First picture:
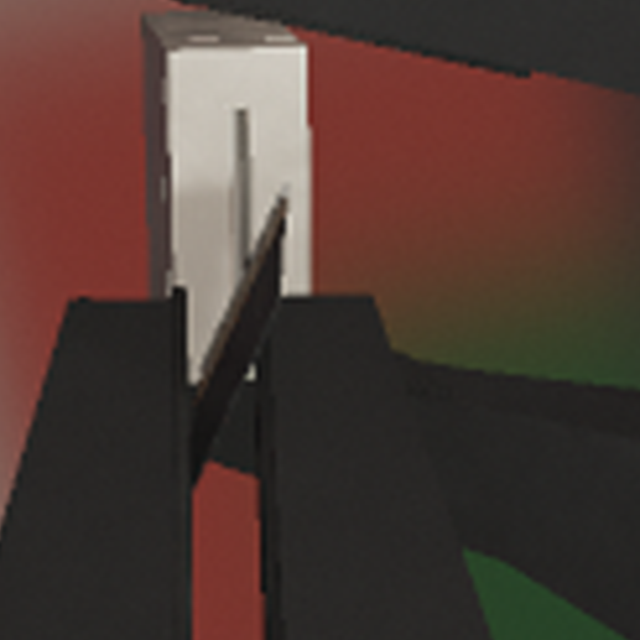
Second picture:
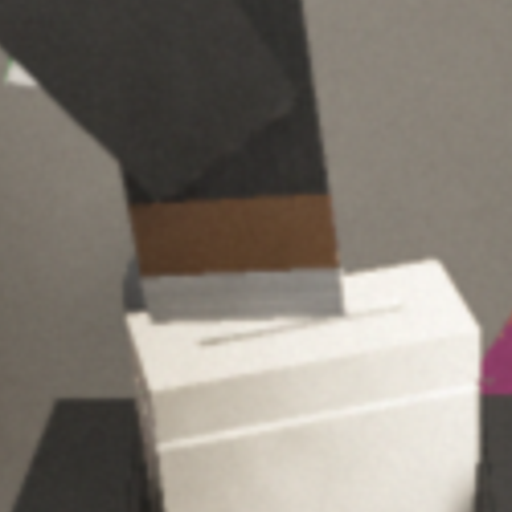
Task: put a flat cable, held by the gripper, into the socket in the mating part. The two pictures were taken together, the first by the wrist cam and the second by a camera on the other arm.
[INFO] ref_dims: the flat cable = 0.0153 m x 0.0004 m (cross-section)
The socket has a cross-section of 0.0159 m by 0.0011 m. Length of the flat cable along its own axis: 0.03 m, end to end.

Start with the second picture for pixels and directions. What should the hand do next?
Tilt the flat cable's tail end 5° to the right and 8° nearer to the camera, pivoting on its leading end. Turn it 24° anticlockwise, as seen from its tail end. Move the flat cable 4.0 mm to the right and 0.9 mm further from the camera. Then guide it straight in.

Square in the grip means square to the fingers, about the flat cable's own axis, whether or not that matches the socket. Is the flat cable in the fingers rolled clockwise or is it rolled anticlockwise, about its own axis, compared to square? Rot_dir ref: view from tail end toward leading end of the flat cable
clockwise

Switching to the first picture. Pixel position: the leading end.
(245, 274)

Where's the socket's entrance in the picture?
(241, 216)

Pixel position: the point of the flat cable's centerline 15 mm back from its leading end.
(237, 337)

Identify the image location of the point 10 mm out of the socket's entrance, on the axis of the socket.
(258, 245)

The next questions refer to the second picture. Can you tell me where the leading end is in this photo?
(247, 319)

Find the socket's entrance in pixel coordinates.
(300, 322)

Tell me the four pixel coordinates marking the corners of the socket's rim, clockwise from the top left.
(196, 337), (398, 301), (402, 308), (199, 345)

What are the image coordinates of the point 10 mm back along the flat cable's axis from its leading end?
(227, 199)

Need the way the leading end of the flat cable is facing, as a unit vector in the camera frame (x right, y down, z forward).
[0.14, 0.86, 0.49]

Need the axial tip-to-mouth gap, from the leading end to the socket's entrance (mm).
1.2

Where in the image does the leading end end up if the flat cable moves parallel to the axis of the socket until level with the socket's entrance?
(248, 333)

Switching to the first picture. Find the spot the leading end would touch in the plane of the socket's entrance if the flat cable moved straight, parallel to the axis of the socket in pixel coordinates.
(243, 270)
